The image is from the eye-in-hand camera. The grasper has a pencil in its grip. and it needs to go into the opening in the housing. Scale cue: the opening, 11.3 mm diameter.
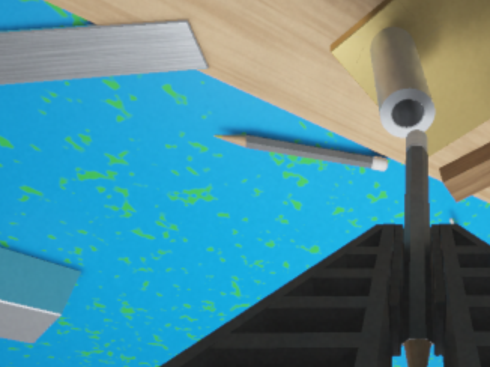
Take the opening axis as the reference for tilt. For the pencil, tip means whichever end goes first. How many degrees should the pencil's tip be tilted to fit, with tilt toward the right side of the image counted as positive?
-8°
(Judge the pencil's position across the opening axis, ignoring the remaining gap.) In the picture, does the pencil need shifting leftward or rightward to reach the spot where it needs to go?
It needs shifting leftward.
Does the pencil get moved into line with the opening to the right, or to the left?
left
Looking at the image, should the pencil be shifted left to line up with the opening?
Yes
